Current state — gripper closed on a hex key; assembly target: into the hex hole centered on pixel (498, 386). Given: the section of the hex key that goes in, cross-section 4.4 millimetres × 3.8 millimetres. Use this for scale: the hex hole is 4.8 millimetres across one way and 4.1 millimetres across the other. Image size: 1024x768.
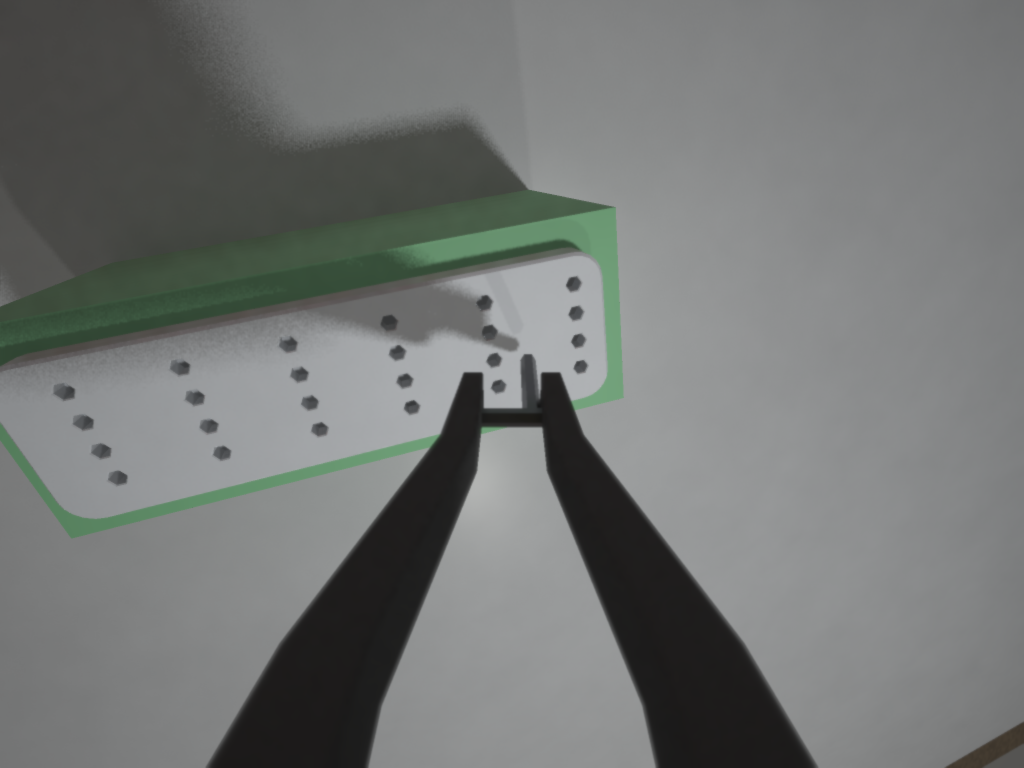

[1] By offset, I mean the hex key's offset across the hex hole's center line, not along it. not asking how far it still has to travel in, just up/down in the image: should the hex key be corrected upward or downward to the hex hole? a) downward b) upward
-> a
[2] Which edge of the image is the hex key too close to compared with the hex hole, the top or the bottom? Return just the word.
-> top
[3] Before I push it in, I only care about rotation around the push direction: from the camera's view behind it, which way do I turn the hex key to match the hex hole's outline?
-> Counterclockwise
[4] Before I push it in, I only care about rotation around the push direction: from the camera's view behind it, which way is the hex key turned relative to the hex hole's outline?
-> Clockwise
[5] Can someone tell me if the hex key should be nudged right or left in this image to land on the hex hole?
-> It should be nudged left.
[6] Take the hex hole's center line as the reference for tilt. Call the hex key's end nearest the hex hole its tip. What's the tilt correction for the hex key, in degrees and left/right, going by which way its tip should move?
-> 14° left
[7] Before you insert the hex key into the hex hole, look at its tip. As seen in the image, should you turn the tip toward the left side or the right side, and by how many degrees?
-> The left side, 14 degrees
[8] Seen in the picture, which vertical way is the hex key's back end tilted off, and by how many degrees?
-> Down, 2°
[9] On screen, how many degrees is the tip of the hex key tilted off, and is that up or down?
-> 2°, up
